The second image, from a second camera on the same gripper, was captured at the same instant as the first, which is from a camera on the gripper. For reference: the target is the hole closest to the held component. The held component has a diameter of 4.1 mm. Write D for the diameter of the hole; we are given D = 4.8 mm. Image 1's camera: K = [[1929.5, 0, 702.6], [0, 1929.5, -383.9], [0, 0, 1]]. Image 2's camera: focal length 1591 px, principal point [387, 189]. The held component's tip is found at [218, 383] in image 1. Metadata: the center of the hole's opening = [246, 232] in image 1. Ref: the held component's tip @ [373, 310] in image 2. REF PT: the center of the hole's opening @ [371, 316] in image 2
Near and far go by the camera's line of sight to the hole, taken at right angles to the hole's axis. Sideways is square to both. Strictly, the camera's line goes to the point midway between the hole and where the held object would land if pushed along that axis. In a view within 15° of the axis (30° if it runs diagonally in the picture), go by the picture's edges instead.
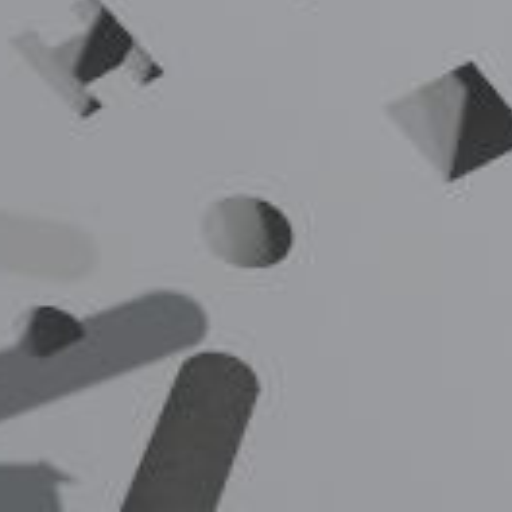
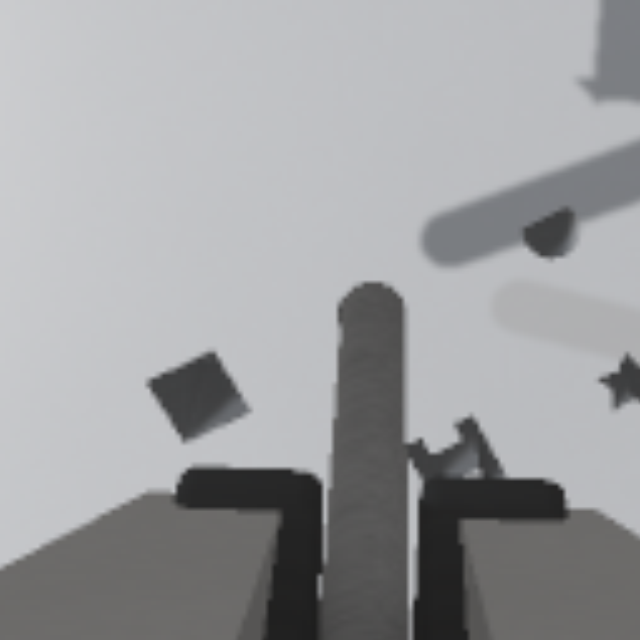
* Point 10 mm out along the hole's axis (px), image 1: [188, 380]
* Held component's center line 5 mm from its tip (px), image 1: [186, 464]
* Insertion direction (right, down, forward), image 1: [0.06, -0.40, 0.91]
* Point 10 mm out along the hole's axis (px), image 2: [368, 382]
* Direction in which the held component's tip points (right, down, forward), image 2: [0.00, -0.36, 0.93]
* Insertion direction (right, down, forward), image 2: [0.01, -0.34, 0.94]
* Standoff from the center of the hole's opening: 6.7 mm
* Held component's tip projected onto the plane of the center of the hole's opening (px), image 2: [375, 269]
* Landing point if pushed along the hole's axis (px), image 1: [255, 285]
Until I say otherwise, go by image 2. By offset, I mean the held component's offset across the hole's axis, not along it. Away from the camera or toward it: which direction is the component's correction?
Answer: Away from the camera.
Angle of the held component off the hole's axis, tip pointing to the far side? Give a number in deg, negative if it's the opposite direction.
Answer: -1
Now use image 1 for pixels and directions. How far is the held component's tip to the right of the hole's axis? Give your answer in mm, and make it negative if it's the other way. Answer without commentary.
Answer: 1.4
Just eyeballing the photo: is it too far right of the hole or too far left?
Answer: It's too far right.
